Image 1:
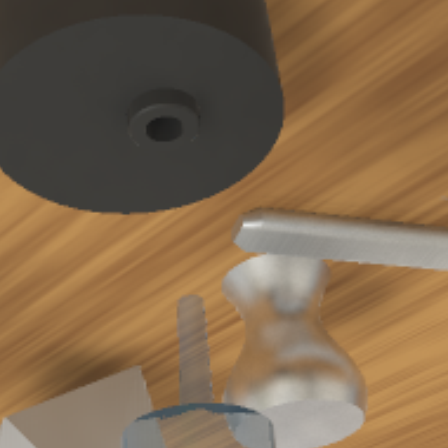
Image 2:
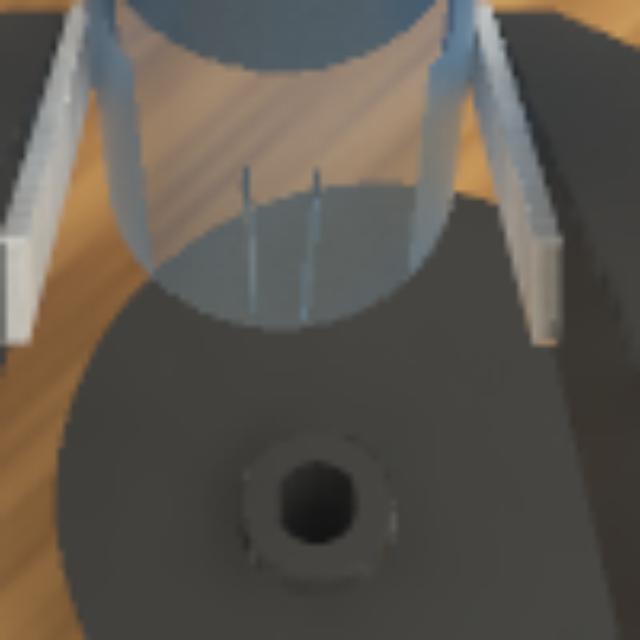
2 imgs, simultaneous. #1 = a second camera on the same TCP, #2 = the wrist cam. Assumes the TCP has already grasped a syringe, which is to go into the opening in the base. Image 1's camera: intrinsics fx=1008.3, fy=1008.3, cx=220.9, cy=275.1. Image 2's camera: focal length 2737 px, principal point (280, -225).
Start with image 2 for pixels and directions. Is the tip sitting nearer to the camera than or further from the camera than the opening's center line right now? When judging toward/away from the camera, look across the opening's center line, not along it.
Further
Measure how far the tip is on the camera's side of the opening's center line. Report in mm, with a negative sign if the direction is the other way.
-3.0
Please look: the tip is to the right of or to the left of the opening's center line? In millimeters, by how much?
1.0 mm left
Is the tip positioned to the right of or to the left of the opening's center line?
Left
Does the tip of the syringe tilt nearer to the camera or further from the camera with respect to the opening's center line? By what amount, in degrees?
2° further
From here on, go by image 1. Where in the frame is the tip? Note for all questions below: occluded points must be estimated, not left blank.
(190, 301)
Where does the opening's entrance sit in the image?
(164, 129)
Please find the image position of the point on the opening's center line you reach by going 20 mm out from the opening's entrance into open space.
(174, 226)
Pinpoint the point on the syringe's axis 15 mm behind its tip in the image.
(195, 388)
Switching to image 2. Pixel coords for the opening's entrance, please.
(316, 502)
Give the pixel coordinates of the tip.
(280, 301)
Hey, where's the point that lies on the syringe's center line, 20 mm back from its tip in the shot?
(280, 180)
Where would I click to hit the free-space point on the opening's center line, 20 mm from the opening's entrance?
(306, 407)
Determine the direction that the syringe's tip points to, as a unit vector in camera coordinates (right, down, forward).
[0.00, 0.55, 0.84]
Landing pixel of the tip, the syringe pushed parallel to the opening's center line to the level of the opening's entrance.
(299, 467)
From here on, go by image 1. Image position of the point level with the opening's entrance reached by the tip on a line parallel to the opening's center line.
(173, 139)
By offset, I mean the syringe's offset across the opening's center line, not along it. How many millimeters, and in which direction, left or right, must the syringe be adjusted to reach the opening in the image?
1.3 mm, left
